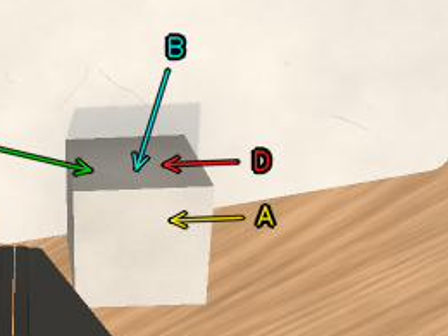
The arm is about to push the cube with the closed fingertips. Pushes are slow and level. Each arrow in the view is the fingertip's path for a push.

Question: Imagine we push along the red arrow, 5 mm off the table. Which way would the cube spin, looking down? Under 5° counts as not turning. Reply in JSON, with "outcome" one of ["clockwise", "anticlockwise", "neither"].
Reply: {"outcome": "anticlockwise"}
